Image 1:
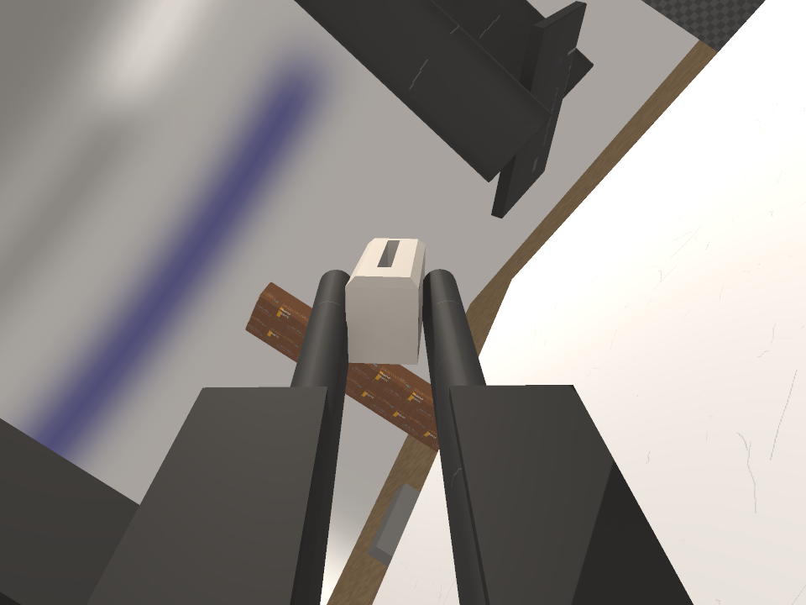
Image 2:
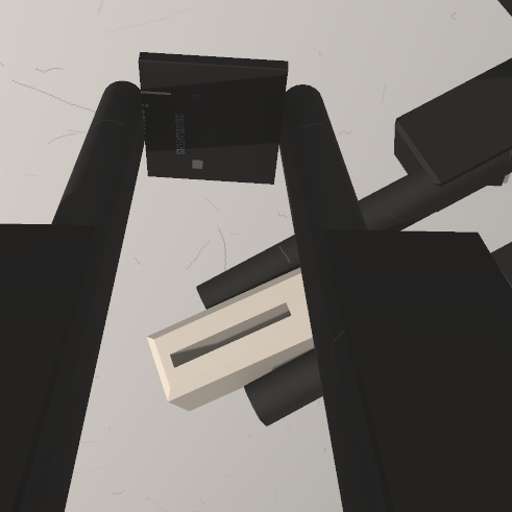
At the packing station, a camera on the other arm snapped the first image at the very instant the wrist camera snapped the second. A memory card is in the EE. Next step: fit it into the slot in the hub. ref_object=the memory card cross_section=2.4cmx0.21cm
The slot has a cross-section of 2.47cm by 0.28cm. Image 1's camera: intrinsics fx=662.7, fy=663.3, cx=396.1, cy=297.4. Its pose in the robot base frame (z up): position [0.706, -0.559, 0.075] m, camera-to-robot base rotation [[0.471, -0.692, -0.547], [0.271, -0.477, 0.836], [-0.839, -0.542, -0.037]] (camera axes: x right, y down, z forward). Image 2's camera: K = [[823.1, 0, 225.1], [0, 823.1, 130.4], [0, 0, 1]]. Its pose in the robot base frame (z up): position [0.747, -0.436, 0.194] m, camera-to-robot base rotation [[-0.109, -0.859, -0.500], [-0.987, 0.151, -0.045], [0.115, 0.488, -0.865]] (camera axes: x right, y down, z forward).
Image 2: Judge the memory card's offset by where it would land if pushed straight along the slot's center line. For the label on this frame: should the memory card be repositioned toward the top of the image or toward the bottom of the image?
Bottom
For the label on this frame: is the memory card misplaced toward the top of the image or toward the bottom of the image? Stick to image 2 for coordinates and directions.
Top
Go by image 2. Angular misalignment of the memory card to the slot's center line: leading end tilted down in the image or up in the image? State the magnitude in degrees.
down, 13.2°
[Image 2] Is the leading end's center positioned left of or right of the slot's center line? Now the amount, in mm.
0 mm
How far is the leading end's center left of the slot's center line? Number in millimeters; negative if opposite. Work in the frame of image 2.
0
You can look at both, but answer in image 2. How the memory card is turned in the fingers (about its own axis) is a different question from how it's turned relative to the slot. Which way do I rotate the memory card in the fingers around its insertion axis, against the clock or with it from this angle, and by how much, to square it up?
Against the clock, 3.2°
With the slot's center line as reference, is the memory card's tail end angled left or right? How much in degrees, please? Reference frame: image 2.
right, 14.8°
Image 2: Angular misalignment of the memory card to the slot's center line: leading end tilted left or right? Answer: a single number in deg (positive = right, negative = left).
-14.8
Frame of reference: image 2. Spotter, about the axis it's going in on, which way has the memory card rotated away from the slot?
Clockwise
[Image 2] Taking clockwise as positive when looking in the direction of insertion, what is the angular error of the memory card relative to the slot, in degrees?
23.0°
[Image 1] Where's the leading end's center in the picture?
(519, 192)
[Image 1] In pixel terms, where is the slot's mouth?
(389, 252)
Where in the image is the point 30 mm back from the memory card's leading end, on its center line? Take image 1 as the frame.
(558, 26)
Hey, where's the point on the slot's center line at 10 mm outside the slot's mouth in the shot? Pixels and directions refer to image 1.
(389, 205)
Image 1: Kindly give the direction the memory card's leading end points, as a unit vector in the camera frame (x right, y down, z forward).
[-0.10, 0.80, 0.59]
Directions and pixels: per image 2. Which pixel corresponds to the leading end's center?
(211, 176)
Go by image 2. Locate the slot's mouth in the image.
(230, 335)
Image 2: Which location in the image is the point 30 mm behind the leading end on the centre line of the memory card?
(213, 68)
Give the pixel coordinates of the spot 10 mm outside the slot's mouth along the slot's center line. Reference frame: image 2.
(217, 324)
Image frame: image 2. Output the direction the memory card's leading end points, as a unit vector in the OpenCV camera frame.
[-0.03, 0.63, 0.78]
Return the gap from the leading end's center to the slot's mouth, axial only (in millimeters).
14 mm
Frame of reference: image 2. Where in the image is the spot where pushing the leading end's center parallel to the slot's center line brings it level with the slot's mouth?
(228, 202)
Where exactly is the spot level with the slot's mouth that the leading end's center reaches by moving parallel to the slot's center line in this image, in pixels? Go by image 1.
(515, 266)
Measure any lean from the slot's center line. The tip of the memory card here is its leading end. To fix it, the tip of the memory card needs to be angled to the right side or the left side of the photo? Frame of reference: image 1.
It needs to be angled to the right side.
